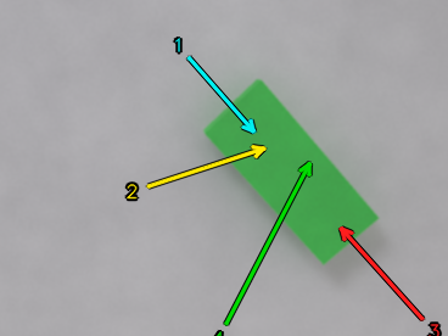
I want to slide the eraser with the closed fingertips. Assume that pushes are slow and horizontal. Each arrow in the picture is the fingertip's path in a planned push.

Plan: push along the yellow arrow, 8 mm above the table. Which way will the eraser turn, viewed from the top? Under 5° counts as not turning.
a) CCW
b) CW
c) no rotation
b
